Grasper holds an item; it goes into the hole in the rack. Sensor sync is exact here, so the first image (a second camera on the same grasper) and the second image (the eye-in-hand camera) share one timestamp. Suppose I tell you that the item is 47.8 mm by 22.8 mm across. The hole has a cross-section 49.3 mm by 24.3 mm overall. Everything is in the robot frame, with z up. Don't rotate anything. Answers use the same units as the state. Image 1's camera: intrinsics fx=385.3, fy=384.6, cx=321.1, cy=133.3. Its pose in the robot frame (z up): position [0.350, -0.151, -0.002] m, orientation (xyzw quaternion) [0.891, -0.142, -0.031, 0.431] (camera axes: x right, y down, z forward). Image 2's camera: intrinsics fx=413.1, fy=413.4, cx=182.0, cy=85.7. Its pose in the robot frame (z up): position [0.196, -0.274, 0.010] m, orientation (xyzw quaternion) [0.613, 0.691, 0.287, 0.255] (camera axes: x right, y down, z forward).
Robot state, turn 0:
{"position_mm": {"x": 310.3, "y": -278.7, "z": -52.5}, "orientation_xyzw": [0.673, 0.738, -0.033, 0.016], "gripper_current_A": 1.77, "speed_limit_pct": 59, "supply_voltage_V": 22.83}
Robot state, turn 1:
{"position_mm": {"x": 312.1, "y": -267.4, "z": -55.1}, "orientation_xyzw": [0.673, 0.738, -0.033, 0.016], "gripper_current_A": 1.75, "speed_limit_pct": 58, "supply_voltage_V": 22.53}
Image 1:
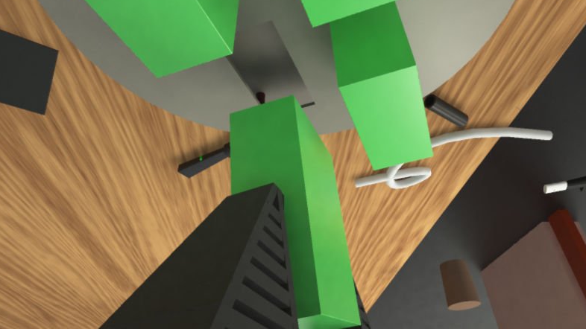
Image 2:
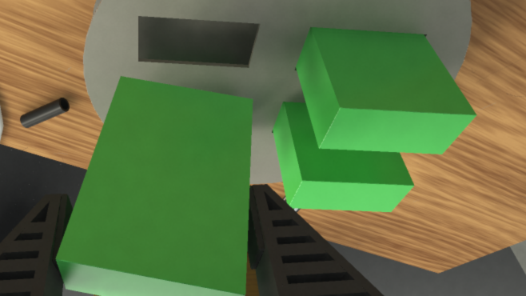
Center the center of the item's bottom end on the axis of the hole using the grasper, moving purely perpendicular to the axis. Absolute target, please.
{"x": 306.4, "y": -262.4, "z": -55.1}
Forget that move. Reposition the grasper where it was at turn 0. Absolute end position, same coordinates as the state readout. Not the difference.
{"x": 310.3, "y": -278.7, "z": -52.5}
